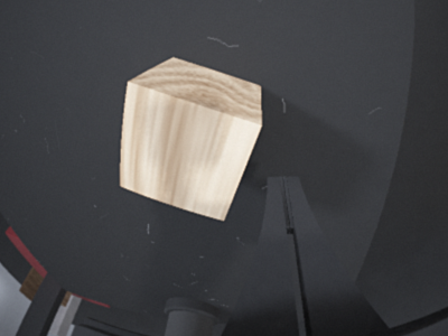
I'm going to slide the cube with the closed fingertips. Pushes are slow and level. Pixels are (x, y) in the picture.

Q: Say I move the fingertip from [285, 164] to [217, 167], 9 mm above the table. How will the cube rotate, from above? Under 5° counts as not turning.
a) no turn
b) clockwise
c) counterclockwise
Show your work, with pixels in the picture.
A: In the picture, it goes mostly left.
The center of mass is at [193, 132]. Projected to the push's height, it's at [201, 117].
The push's line passes below the center of mass.
Pushing left, below the center of mass, turns it clockwise.
Answer: b
